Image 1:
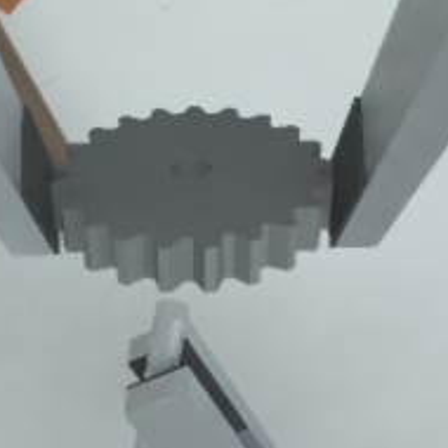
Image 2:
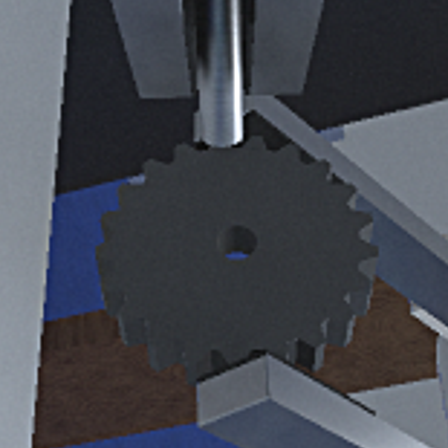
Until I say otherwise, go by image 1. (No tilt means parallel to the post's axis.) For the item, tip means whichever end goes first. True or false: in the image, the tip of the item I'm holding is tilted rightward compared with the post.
True
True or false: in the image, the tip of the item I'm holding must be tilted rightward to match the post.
False
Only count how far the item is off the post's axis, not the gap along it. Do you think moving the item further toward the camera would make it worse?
Yes
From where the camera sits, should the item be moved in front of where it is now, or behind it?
behind
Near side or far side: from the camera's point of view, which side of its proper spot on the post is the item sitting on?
Near side
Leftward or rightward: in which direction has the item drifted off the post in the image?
Rightward
